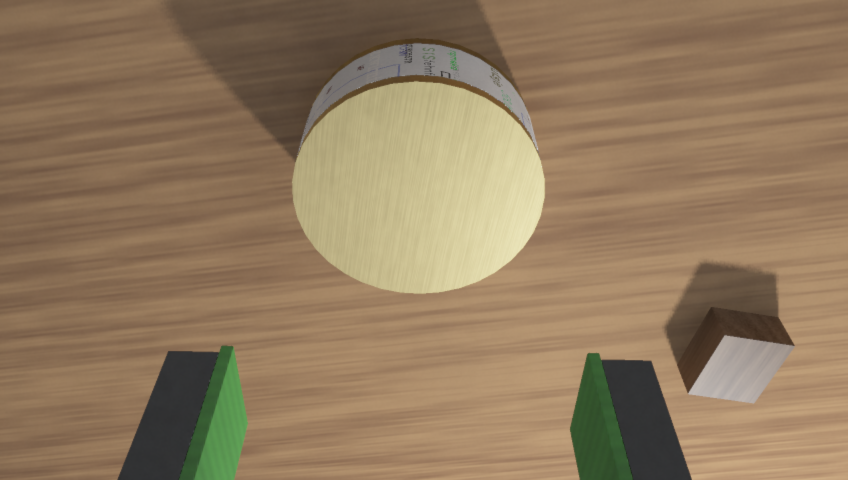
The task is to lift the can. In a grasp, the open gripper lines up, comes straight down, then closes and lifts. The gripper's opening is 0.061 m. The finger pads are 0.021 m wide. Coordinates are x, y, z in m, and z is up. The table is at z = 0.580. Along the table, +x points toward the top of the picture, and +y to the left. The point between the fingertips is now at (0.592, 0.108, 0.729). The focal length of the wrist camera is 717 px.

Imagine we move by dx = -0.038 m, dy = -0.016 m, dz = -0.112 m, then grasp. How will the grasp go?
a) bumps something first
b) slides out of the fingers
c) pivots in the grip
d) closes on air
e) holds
d
